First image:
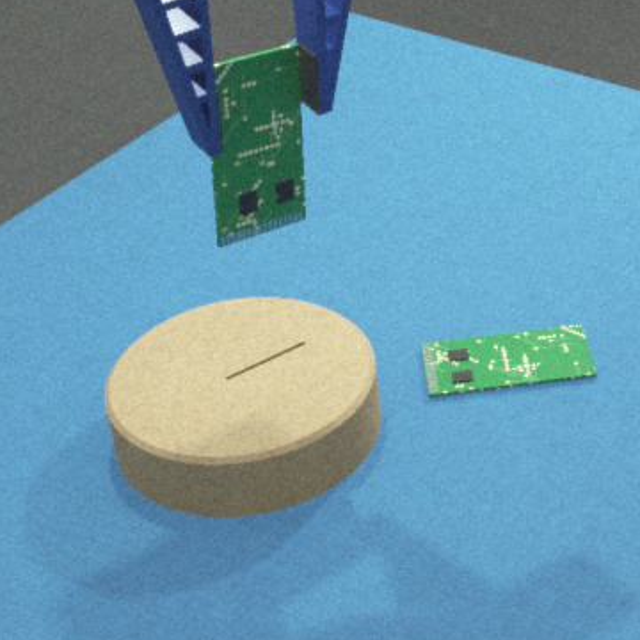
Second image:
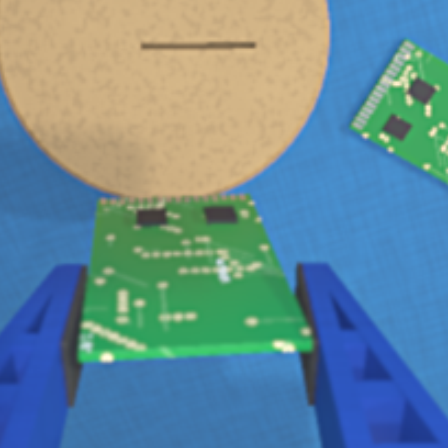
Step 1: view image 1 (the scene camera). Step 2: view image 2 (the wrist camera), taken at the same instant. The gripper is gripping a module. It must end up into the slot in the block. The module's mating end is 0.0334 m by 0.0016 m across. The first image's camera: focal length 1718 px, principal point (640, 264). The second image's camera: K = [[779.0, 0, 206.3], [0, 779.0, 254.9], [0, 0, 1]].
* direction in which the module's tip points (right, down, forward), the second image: [-0.09, -0.39, 0.91]
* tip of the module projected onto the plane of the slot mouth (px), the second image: (182, 122)
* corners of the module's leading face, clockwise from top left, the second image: (97, 198), (249, 193), (249, 200), (98, 205)
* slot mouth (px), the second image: (198, 45)
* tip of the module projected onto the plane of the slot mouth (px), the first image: (286, 394)
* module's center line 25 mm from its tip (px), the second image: (180, 242)
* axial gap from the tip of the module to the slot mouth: 71.0 mm
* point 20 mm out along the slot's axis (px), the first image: (259, 317)
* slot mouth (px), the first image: (266, 360)
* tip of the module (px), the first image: (262, 232)
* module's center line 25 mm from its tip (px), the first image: (258, 168)
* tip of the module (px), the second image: (174, 199)
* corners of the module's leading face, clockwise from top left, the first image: (217, 246), (303, 217), (306, 219), (219, 248)
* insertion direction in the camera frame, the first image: [0.00, 0.82, 0.57]
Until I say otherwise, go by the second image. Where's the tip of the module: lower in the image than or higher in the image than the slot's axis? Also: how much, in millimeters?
22.7 mm lower
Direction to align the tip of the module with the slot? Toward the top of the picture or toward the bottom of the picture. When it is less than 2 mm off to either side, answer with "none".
up
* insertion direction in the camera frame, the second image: [0.00, -0.40, 0.92]
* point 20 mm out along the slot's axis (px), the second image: (197, 56)
